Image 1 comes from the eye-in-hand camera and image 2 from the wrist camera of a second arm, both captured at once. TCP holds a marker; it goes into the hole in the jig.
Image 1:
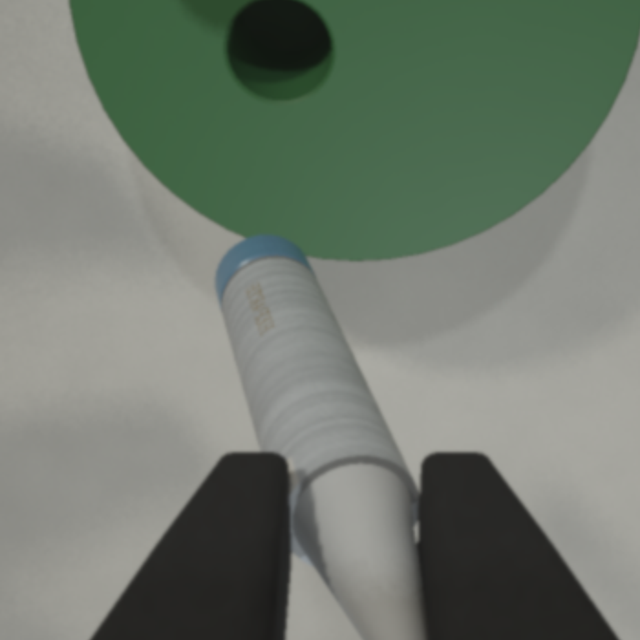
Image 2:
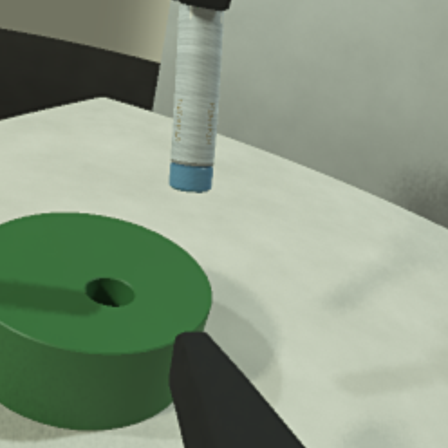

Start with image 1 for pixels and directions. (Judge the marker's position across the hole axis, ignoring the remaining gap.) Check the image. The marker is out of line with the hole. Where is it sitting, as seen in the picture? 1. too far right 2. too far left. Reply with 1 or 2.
1

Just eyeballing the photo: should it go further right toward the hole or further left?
It should go further left.

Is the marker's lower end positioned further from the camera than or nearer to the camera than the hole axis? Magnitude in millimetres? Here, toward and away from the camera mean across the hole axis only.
Further, 19.3 mm

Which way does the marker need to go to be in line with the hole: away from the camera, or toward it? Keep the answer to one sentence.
It needs to go toward the camera.

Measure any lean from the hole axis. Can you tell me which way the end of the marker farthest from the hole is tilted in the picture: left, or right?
Right

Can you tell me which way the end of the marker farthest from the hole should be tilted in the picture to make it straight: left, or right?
Left

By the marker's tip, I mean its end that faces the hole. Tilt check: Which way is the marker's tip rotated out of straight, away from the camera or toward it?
The tip is rotated 7° away from the camera.

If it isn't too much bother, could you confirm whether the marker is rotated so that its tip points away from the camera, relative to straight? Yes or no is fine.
Yes

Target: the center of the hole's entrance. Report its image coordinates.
(279, 51)

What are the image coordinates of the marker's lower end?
(262, 277)

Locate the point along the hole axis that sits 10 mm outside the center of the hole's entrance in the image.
(275, 70)

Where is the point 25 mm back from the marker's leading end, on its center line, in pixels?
(293, 358)

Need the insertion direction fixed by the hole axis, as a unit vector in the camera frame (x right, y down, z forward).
[0.00, -0.54, 0.84]

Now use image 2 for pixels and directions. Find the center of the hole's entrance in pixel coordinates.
(110, 290)

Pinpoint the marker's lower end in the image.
(189, 189)

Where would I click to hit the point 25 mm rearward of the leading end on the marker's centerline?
(195, 111)

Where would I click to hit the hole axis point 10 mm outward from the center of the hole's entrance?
(114, 267)

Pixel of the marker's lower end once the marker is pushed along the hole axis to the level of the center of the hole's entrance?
(163, 297)

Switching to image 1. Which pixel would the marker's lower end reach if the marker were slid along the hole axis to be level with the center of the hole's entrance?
(279, 159)
